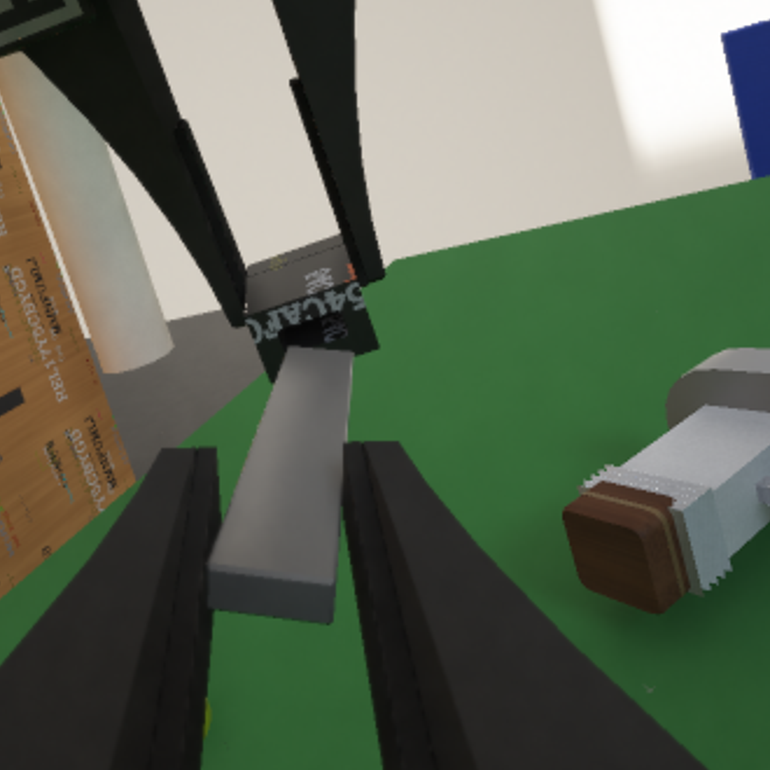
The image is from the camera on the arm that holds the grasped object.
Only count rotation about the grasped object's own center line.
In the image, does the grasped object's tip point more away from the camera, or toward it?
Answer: Away
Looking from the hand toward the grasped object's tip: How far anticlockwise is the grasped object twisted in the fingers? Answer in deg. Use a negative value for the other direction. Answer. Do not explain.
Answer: -5.3
